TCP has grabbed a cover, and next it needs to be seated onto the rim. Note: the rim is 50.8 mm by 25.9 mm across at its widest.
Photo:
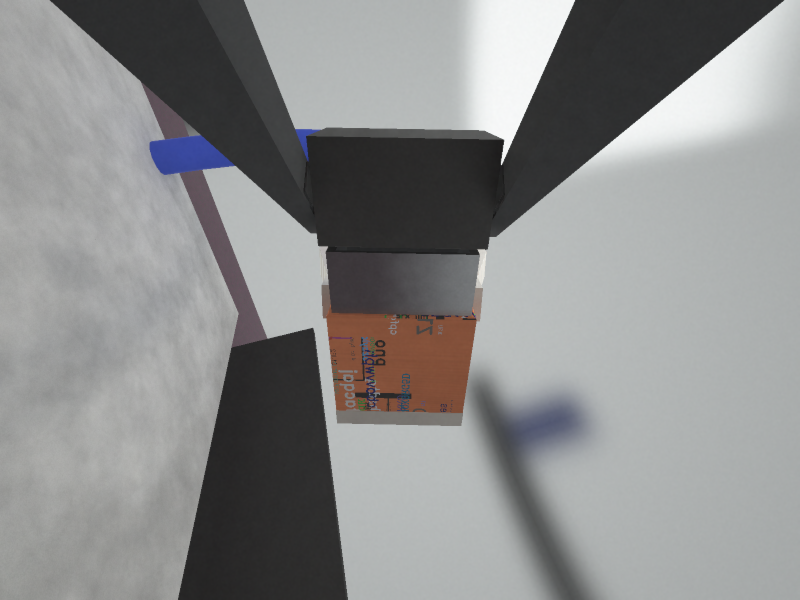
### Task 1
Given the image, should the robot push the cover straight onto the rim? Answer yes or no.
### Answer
Yes. It's lined up and straight, so guide it straight on.
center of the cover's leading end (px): [403, 232]
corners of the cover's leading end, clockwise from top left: [334, 218], [472, 221], [487, 250], [318, 246]
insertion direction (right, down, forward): [-0.02, 0.86, 0.51]
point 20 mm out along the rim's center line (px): [404, 182]
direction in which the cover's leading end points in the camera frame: [-0.02, 0.86, 0.51]
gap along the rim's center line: 2 mm
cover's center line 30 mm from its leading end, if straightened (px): [405, 141]
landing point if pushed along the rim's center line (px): [403, 239]
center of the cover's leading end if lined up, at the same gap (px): [403, 232]
